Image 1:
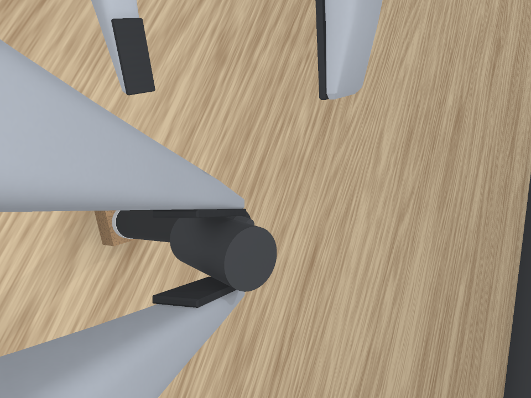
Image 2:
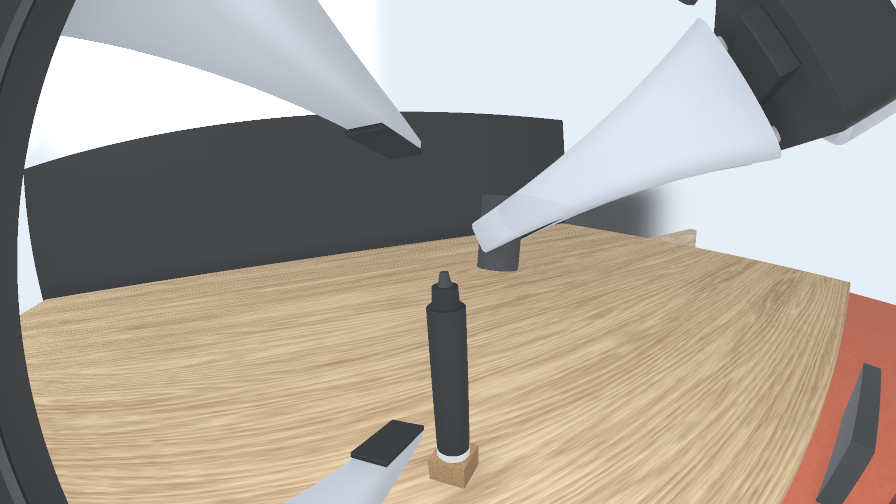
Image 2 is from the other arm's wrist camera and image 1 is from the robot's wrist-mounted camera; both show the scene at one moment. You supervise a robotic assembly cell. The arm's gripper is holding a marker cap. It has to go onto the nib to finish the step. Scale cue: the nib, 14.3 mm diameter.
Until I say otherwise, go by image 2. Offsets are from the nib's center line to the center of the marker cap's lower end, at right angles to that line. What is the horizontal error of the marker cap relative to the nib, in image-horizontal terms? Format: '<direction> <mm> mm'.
right 24.6 mm
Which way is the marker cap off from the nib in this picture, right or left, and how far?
Right, 24.6 mm
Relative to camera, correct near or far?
Far
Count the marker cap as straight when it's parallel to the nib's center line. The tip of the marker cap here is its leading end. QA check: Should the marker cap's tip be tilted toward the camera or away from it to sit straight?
The tip should be tilted 6° away from the camera.
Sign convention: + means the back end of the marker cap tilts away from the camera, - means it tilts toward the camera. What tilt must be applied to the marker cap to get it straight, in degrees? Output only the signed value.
-6
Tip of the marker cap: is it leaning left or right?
Left.
